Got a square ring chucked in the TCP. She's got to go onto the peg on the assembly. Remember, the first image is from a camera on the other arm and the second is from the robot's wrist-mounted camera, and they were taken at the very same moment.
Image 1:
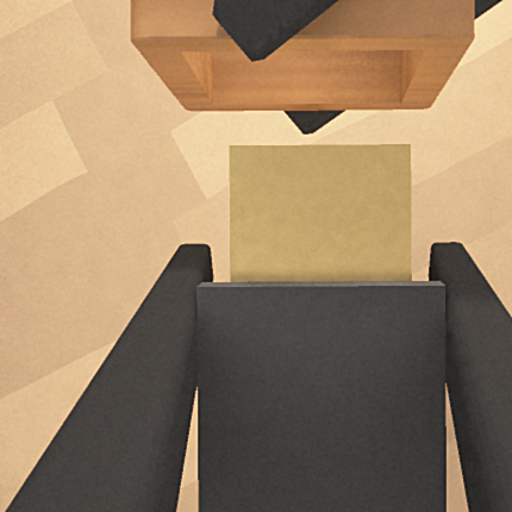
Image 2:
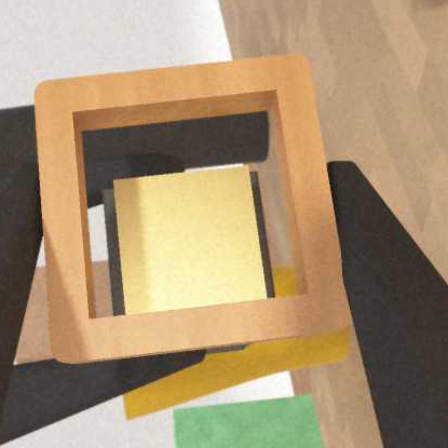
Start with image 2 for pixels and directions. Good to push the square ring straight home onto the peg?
Yes. It's lined up and straight, so push it straight on.

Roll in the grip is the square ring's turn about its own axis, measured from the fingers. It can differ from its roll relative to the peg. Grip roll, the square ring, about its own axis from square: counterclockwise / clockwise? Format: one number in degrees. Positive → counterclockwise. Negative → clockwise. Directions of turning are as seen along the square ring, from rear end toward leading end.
6

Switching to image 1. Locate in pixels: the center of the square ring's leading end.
(305, 80)

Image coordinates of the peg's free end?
(320, 158)

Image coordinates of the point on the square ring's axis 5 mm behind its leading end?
(305, 45)

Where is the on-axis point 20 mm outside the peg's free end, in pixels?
(319, 17)

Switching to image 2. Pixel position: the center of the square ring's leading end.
(186, 213)

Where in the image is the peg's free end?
(188, 239)

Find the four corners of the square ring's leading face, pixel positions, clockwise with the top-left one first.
(44, 102), (299, 75), (341, 332), (62, 365)

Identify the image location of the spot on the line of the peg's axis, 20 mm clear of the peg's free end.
(188, 213)

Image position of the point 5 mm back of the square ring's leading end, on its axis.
(186, 205)

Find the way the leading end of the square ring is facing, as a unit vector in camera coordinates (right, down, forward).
[0.00, 0.25, 0.97]

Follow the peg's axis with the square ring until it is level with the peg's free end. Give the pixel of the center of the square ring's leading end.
(187, 227)

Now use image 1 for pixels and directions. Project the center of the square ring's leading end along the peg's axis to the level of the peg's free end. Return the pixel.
(305, 158)
